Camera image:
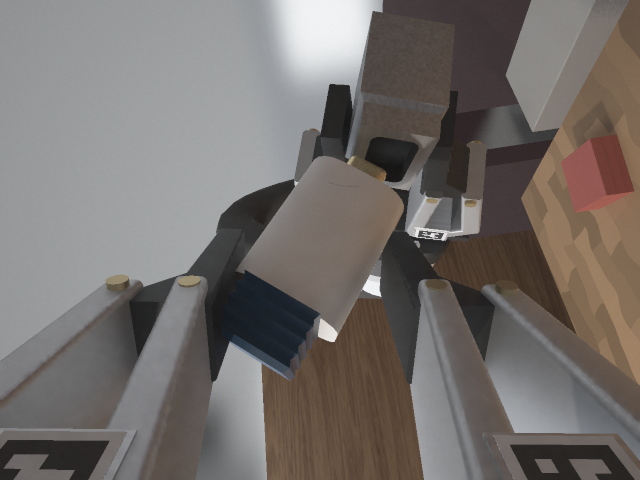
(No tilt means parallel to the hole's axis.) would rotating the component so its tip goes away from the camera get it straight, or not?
no
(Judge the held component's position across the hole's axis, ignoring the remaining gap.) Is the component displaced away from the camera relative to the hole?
Yes
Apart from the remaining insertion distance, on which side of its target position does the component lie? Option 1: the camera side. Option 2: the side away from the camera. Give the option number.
2
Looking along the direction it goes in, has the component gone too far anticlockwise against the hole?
Yes
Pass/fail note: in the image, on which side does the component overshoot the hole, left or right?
Left
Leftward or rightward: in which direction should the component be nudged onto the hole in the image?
Rightward
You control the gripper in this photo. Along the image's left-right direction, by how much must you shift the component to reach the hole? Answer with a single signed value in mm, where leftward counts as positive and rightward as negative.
-6 mm
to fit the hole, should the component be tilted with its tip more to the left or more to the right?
left
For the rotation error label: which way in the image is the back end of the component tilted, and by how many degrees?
Left, 21°
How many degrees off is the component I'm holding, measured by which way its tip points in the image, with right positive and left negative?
21°
